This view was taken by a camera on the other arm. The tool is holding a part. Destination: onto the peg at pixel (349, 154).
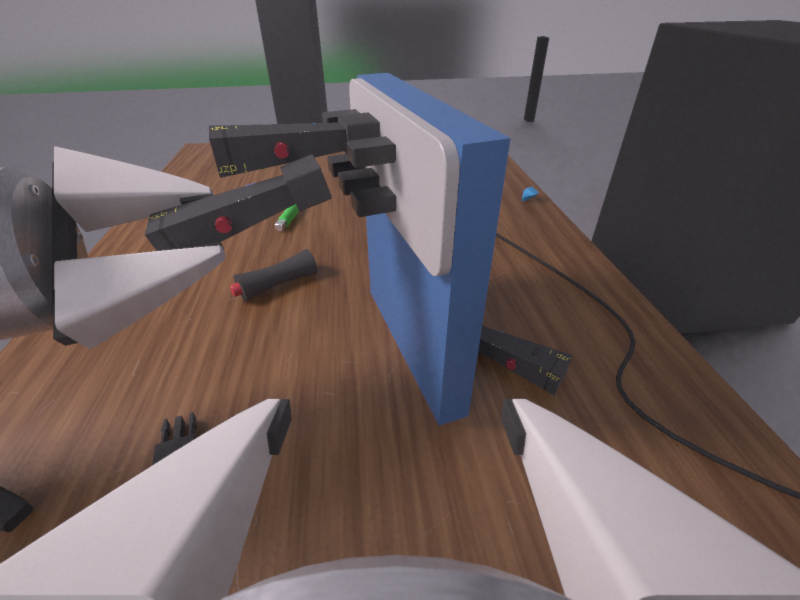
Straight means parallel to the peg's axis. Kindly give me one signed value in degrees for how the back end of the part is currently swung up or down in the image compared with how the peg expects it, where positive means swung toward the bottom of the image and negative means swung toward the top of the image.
+13°

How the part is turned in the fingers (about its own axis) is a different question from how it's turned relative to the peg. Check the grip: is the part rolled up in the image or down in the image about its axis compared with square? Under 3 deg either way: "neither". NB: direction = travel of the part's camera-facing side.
Up

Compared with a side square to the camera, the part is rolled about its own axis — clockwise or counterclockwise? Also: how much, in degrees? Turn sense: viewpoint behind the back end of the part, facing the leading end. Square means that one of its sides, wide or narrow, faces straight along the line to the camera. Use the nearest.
Clockwise, 22 deg

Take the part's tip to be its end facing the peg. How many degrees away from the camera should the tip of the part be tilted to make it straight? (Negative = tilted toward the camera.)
4°

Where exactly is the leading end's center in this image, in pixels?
(322, 176)

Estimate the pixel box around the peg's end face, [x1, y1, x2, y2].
[346, 143, 353, 165]

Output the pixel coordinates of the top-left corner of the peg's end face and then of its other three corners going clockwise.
(346, 143), (352, 150), (353, 165), (347, 158)

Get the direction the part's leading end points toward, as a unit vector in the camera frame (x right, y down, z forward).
[0.91, -0.40, 0.11]

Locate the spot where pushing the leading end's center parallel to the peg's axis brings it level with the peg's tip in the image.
(349, 172)

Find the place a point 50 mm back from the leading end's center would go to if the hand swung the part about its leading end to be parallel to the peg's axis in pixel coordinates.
(215, 191)
